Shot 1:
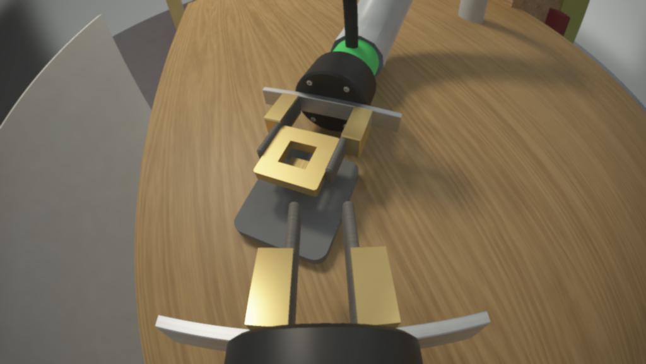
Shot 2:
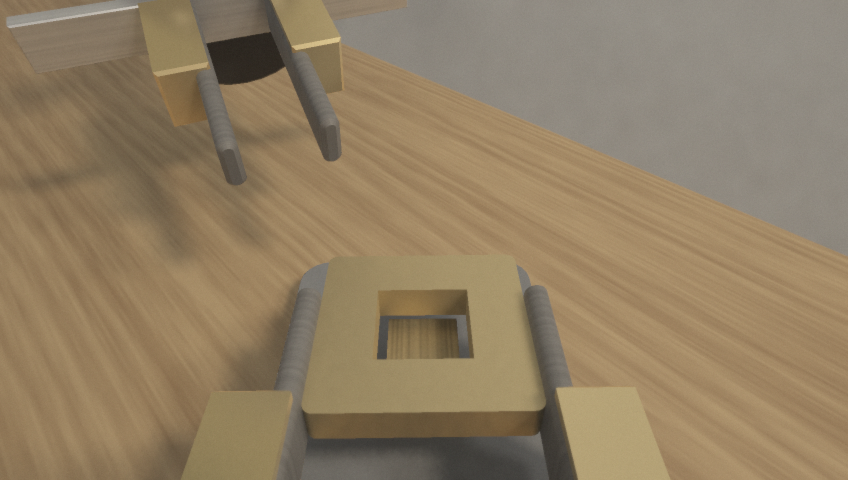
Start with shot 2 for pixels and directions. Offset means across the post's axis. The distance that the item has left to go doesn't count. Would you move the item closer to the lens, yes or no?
No
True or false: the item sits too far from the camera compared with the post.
False
